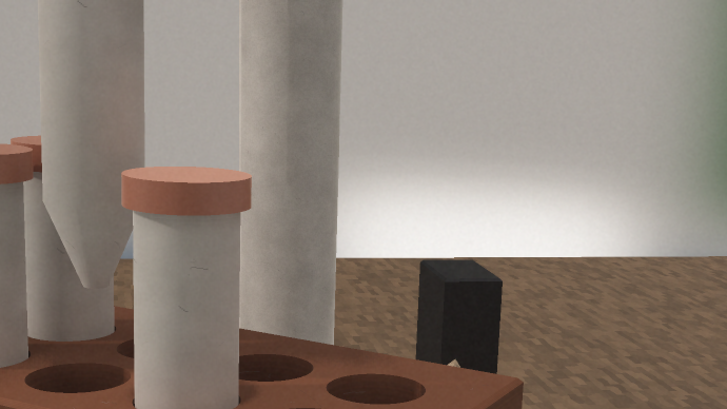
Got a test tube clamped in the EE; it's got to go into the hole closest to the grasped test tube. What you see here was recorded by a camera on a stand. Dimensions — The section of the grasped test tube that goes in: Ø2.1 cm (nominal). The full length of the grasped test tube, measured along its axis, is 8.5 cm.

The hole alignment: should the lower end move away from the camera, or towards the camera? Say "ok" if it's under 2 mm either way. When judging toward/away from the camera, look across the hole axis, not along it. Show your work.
Lower end at [95, 286], hole at [78, 377]
Gap along the axis ≈ 19.2 mm
Pushed straight in, it lands at [97, 370]
Its miss has a component of 6.4 px away from the camera
Scale that way ≈ 1.32 px/mm
Offset = 6.4 / 1.32 = 4.8 mm
Answer: Towards
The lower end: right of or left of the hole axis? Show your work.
Lower end at [95, 286], hole at [78, 377]
Gap along the axis ≈ 19.2 mm
Pushed straight in, it lands at [97, 370]
Its miss has a component of 19.0 px right
Scale that way ≈ 4.8 px/mm
Offset = 19.0 / 4.8 = 4.0 mm
Answer: Right
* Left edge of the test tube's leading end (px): [83, 286]
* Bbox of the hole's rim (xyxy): [24, 363, 130, 393]
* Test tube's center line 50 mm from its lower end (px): [92, 53]
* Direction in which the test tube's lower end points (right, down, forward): [-0.05, 0.98, 0.21]
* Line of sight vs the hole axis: 73°
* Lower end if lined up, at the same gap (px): [76, 291]
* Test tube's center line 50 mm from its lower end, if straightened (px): [92, 53]
